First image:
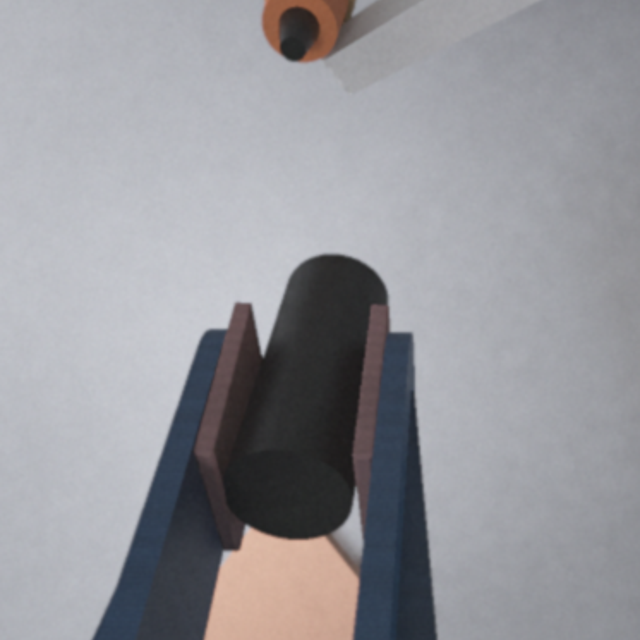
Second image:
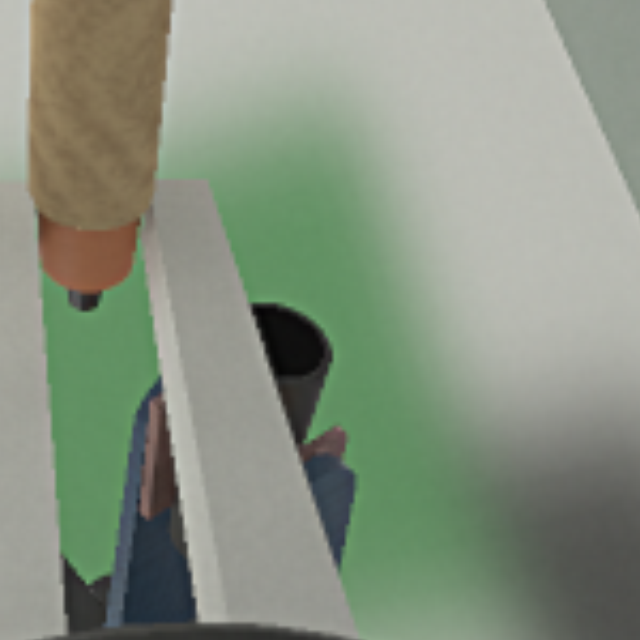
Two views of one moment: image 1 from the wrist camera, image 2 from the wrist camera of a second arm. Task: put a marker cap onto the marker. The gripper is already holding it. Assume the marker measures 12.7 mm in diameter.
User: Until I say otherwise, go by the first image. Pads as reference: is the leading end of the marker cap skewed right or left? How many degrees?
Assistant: Right, 1.8 deg
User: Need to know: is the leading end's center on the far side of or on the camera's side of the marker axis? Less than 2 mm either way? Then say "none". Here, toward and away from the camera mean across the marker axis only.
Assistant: Far side
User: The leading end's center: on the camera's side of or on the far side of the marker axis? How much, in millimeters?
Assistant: Far side, 27 mm
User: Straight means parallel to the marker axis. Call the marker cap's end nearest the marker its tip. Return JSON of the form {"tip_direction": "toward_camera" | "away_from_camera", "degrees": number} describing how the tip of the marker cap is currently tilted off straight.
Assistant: {"tip_direction": "away_from_camera", "degrees": 4.7}
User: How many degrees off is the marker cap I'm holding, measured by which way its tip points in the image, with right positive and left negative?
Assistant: 3.2°
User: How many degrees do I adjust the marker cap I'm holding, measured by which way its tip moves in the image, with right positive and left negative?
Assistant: -3.2°
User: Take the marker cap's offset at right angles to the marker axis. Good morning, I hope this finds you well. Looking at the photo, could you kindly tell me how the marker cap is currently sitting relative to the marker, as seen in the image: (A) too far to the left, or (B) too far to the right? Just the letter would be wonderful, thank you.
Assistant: B
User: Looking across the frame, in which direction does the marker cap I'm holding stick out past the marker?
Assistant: To the right.
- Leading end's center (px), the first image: (338, 296)
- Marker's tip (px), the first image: (292, 49)
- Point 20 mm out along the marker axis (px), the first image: (271, 120)
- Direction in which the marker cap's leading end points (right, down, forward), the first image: [0.04, -0.66, 0.75]
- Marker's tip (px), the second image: (83, 300)
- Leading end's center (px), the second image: (276, 341)
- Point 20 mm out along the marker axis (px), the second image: (77, 405)
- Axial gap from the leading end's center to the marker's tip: 20 mm
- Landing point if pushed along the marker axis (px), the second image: (294, 236)
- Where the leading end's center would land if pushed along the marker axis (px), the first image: (350, 219)
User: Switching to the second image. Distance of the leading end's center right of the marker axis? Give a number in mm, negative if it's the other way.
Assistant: 25
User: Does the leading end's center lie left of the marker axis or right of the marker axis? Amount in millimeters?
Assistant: Right, 25 mm
